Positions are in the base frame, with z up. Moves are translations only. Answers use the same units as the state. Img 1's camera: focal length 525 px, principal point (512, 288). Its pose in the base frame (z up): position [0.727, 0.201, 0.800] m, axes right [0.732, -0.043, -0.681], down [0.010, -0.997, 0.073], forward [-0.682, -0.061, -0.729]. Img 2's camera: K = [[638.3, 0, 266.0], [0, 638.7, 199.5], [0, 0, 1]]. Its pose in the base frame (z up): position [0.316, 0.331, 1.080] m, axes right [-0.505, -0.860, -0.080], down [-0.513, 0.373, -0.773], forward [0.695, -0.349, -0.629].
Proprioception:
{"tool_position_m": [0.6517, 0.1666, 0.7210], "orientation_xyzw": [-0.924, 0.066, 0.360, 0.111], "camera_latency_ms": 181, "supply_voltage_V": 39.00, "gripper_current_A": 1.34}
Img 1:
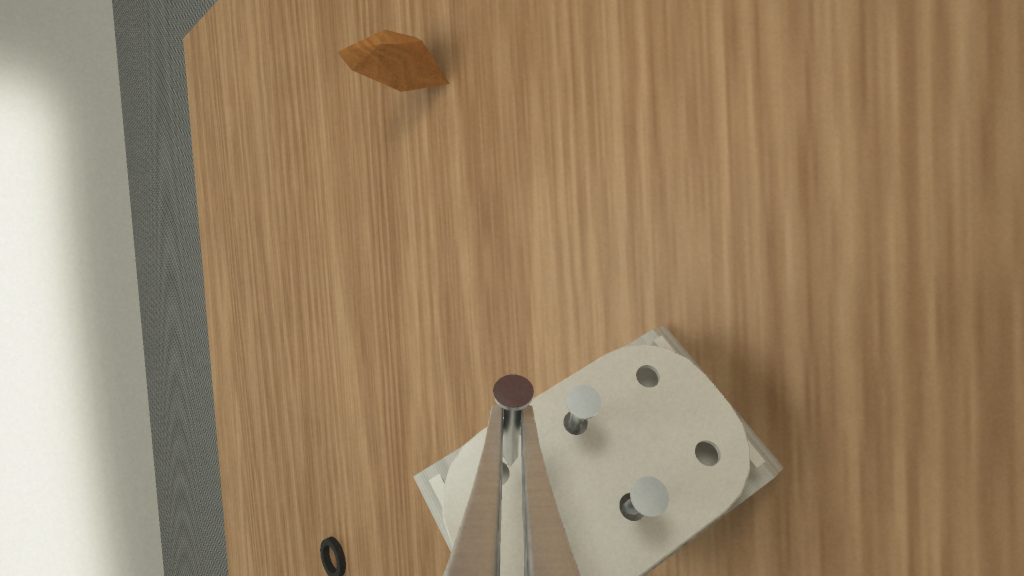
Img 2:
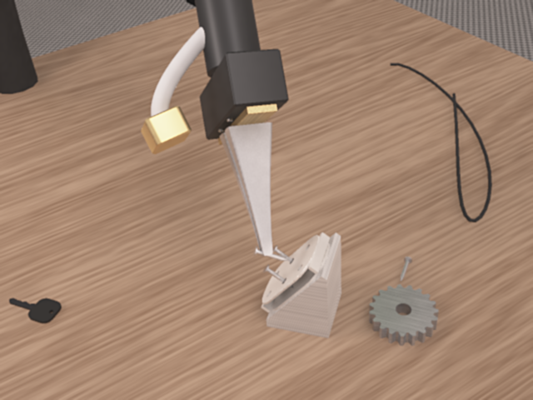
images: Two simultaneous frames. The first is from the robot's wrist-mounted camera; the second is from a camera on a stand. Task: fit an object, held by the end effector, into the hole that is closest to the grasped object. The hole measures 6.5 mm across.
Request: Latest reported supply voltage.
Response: 39.00 V
